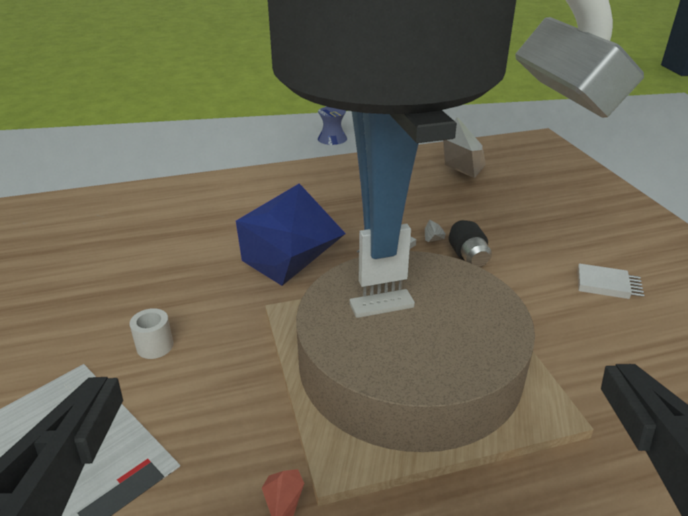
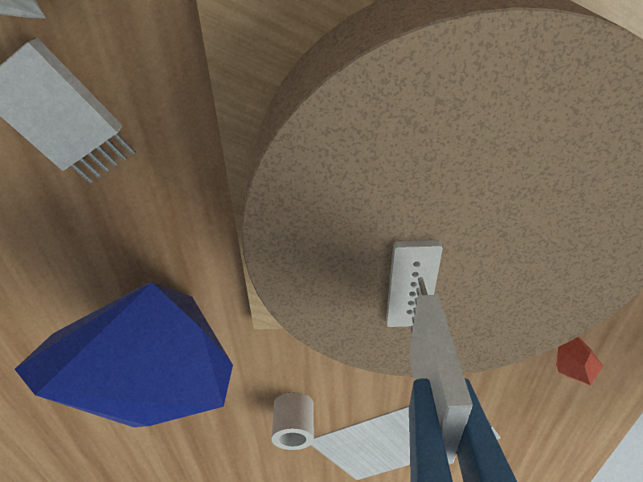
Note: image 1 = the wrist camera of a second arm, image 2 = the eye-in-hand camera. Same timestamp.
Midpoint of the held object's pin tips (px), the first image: [382, 292]
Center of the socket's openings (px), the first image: [382, 301]
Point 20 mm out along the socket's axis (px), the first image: [383, 266]
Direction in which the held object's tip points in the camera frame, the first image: [0.00, 0.81, 0.58]
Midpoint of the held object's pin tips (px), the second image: [416, 304]
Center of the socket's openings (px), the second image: [412, 289]
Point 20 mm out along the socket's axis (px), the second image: [428, 352]
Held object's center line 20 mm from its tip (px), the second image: [433, 371]
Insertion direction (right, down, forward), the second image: [-0.02, -0.63, 0.78]
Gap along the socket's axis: 5 mm
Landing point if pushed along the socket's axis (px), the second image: [412, 289]
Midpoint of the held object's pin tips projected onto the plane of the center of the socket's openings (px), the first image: [382, 301]
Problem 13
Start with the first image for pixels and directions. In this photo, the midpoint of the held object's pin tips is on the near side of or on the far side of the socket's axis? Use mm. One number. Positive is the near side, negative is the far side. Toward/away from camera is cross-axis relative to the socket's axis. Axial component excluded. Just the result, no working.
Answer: 0
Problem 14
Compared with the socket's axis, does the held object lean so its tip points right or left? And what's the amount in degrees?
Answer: 0°
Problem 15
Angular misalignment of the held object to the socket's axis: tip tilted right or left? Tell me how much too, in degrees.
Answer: 0°
